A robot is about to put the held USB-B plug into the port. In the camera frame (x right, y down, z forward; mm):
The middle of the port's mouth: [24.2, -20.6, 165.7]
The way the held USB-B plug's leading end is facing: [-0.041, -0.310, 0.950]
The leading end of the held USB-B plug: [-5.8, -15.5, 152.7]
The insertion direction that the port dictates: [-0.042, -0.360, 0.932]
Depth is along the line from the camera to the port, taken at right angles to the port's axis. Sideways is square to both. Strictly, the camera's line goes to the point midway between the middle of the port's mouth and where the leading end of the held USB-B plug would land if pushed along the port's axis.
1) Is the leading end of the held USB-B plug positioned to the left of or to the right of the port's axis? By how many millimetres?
28 mm left
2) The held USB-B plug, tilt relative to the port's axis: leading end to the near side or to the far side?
Far side
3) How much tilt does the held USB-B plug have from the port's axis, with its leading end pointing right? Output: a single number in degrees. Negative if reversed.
-1
